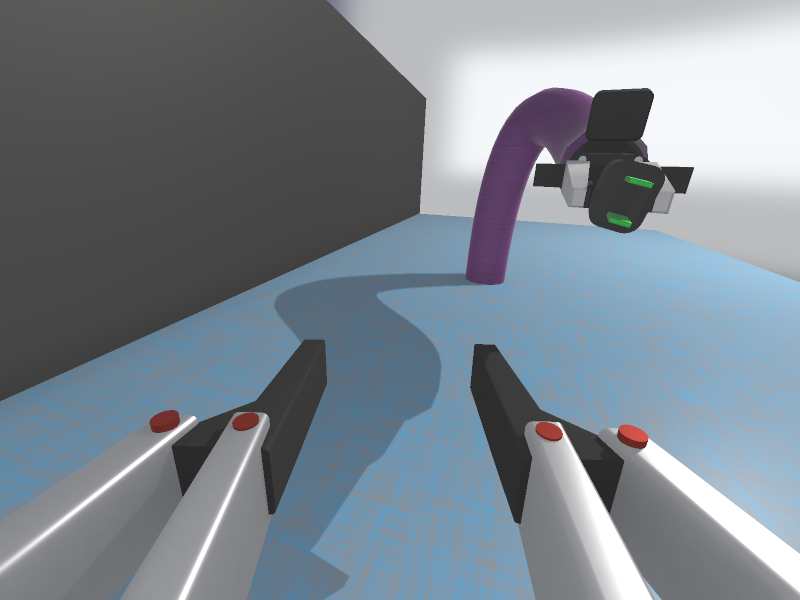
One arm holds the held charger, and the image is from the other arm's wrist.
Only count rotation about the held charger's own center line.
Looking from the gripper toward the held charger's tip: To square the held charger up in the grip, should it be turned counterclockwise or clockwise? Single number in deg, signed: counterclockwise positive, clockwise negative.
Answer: -13
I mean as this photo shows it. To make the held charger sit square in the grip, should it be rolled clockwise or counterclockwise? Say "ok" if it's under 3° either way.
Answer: Counterclockwise
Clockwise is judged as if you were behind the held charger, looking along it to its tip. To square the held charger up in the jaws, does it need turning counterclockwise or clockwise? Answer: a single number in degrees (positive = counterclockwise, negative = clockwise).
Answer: -13
